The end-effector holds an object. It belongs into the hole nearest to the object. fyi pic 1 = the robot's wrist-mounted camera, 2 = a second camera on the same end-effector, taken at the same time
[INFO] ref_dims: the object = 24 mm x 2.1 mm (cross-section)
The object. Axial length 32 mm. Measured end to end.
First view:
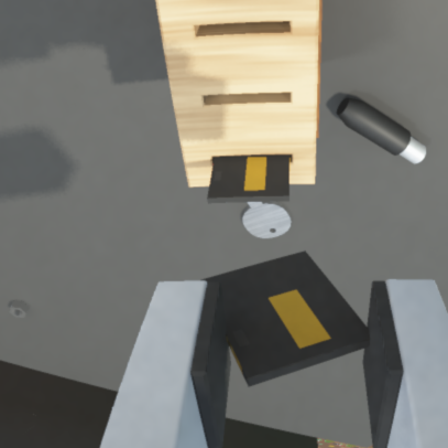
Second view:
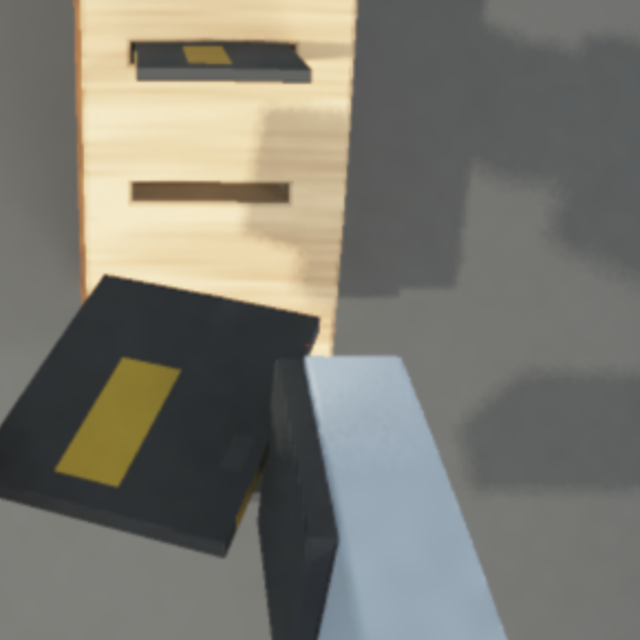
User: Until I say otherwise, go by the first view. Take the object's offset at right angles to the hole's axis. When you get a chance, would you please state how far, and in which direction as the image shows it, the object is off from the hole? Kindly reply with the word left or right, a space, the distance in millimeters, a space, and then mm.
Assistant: right 5.5 mm
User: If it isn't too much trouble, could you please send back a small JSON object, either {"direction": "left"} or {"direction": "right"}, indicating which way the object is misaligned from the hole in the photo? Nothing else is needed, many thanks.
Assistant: {"direction": "right"}
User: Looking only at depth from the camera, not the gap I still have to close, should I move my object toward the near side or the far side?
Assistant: Toward the near side.
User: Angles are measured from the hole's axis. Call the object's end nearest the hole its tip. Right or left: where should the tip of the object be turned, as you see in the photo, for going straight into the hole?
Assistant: right
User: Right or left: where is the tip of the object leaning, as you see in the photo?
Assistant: left
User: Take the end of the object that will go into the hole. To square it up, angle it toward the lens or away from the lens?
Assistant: Toward the lens
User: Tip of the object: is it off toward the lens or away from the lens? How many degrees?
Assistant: Away from the lens, 19°
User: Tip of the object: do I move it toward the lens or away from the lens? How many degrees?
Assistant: Toward the lens, 19°
